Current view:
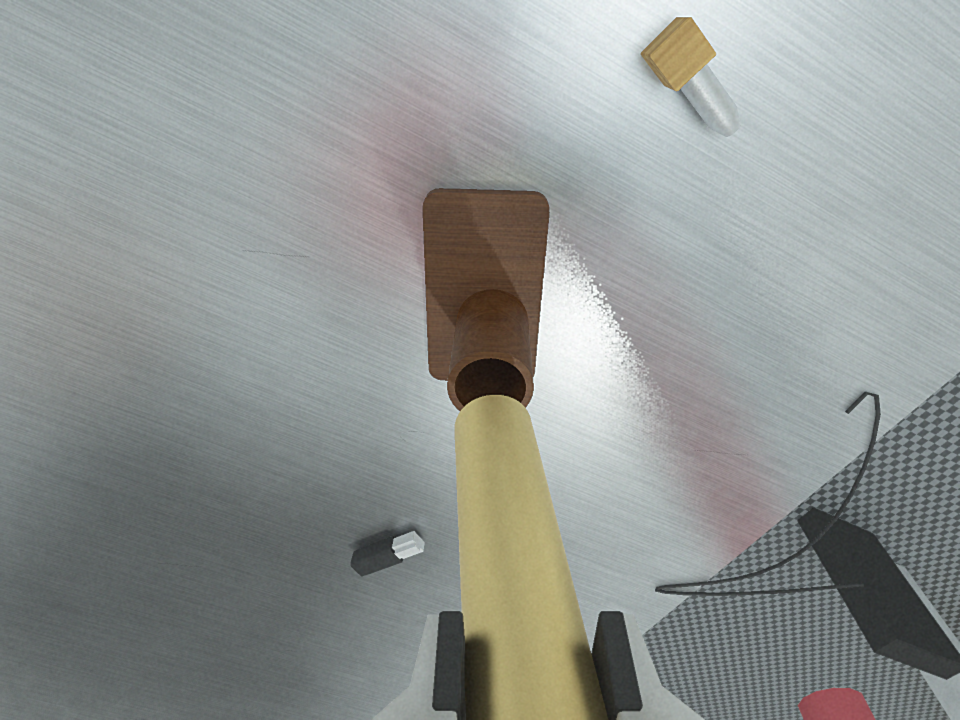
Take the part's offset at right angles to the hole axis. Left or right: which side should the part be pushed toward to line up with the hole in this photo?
left

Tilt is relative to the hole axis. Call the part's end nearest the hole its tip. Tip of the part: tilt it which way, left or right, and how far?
5.7° to the right

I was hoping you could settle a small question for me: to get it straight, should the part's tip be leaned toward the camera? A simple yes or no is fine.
Yes
